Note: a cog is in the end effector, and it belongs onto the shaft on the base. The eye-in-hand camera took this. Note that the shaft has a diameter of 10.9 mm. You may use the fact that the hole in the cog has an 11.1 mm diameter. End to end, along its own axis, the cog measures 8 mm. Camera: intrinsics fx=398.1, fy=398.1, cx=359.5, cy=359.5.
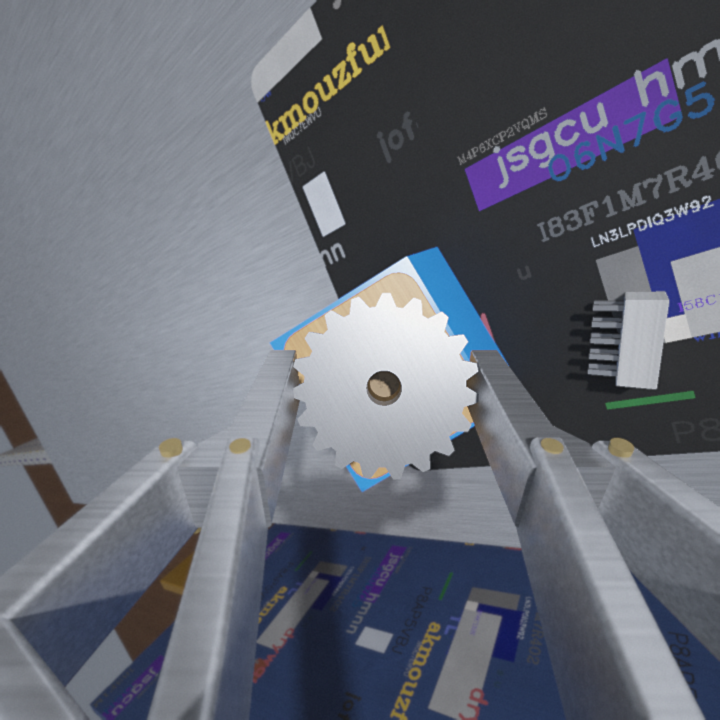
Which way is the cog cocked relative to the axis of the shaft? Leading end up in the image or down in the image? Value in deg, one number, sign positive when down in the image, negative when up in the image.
-1
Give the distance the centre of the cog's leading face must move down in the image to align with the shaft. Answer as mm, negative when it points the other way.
1
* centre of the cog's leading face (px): [384, 384]
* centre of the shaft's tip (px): [384, 382]
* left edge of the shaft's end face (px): [369, 381]
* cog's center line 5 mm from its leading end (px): [384, 386]
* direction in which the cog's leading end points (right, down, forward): [0.06, -0.07, 1.00]
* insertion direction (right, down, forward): [0.03, -0.05, 1.00]
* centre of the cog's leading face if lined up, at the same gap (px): [385, 386]
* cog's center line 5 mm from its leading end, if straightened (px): [384, 386]
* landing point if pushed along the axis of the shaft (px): [383, 380]
